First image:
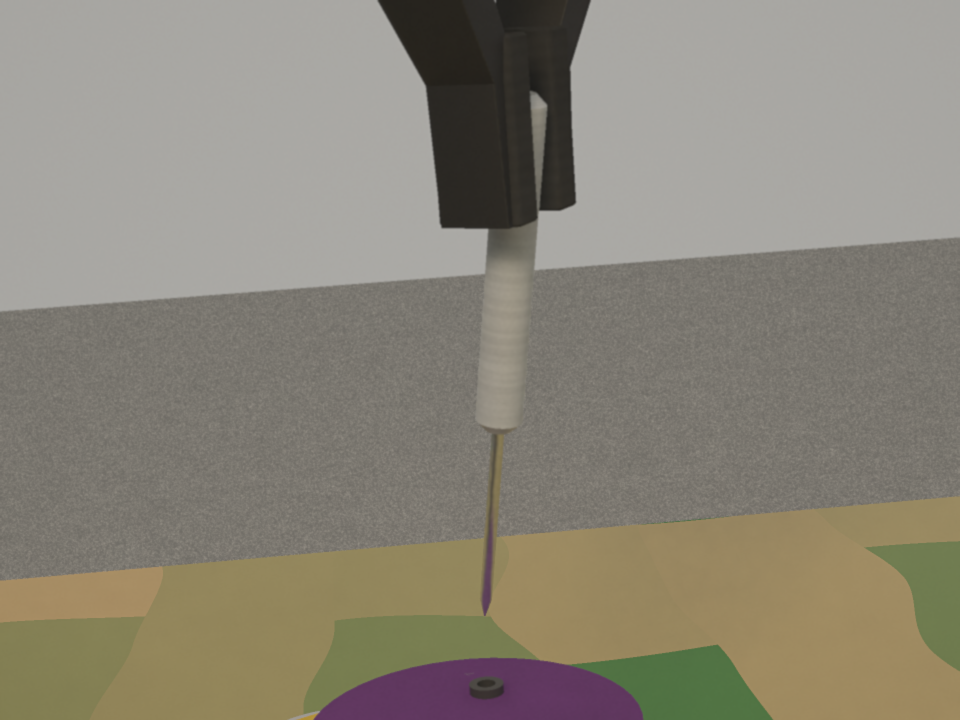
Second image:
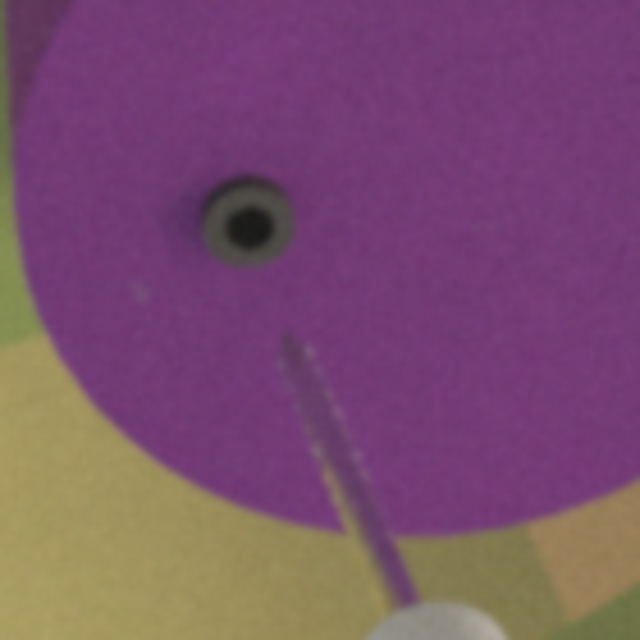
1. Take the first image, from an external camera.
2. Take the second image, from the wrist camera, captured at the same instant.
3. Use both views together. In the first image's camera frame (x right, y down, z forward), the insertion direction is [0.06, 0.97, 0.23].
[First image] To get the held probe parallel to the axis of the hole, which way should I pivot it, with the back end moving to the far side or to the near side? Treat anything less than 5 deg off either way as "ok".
far side
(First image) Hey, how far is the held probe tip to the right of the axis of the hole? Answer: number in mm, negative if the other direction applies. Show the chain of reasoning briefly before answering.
Tip at [484, 615], hole at [486, 683]
Gap along the axis ≈ 14.8 mm
Pushed straight in, it lands at [489, 685]
Its miss has a component of 2.9 px right
Scale that way ≈ 5.02 px/mm
Offset = 2.9 / 5.02 = 0.6 mm
Answer: 0.6
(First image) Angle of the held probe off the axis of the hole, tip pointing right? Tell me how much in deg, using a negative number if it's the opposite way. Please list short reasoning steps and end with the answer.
Tip at [484, 615]
50 mm back along its center line: [502, 377]
If it were straight, that would be at [468, 369]
The difference has a component of 32.7 px right
At about 5.29 px/mm, that's 32.7 / 5.29 = 6.2 mm
Its back end leans asin(6.2 / 50) = 7° that way, so its tip points left
Answer: -7
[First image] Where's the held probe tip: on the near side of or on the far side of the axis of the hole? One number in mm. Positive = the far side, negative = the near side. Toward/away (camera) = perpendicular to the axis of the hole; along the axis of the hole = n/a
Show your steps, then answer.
The first image: tip at [484, 615], hole at [486, 683]
The second image: tip at [285, 334], hole at [249, 228]
Let g be the gap along the axis, d the offset away from the first image's camera, and s the offset to the right in the first image
s ≈ 0.6 mm
In the first image it looks 13.2 mm out along the axis: 0.92 g + 0.4 d = 13.2
In the second image it looks 1.0 mm across the axis (right is positive): -0.99 d - 0.13 s = 1.0
Solving: g = 14.8 mm, d = -1.1 mm
Answer: -1.1
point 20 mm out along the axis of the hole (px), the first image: [480, 589]
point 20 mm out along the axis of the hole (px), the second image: [282, 391]
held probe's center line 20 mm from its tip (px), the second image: [346, 479]
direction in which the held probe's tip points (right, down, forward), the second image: [-0.12, -0.20, 0.97]
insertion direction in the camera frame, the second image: [-0.06, -0.35, 0.93]
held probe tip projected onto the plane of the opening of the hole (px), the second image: [260, 217]
